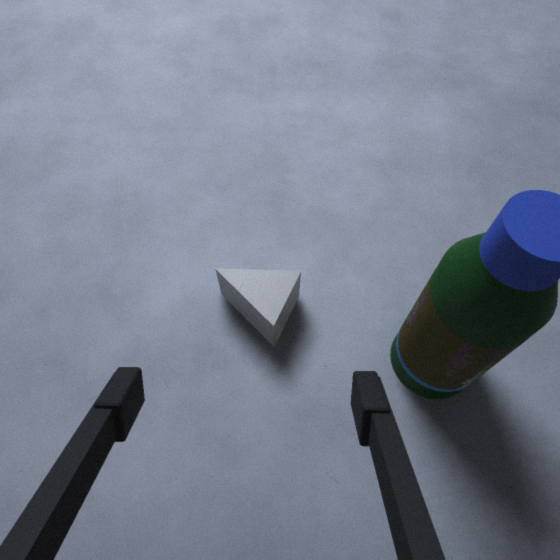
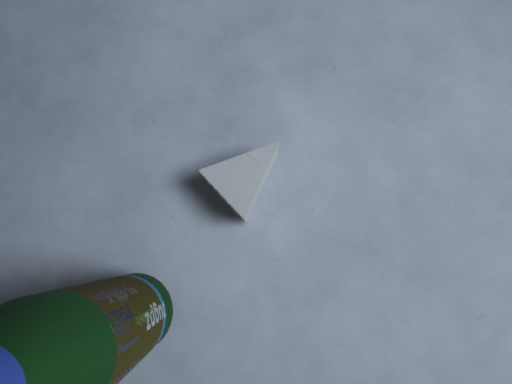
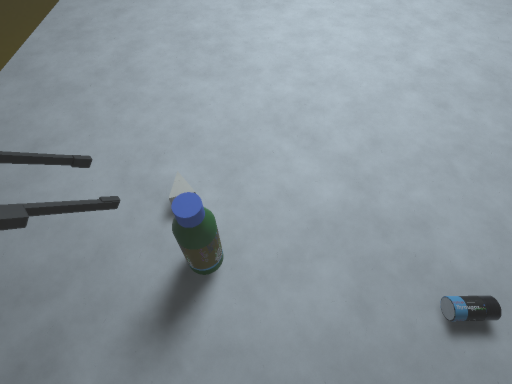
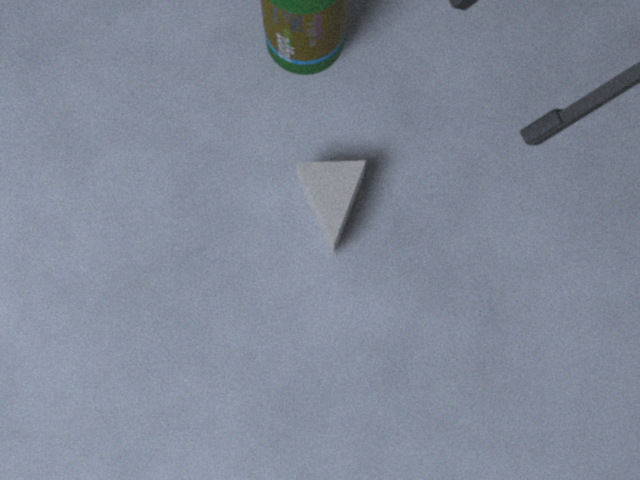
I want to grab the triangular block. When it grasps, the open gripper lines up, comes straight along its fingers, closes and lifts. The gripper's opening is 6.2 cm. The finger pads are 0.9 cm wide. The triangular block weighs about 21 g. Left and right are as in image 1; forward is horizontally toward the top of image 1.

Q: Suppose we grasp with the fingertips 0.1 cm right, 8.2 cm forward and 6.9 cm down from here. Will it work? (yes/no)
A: no
